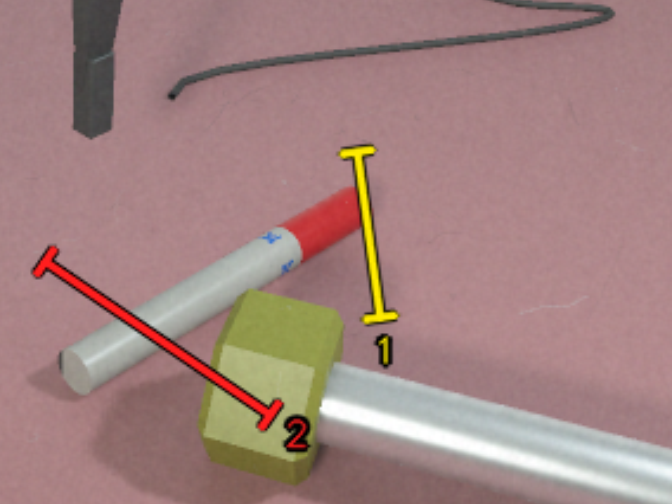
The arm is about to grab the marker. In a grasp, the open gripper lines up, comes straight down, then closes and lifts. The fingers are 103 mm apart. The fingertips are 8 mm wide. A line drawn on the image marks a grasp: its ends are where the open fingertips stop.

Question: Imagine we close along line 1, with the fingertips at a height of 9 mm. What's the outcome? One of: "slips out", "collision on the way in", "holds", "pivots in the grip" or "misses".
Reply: slips out
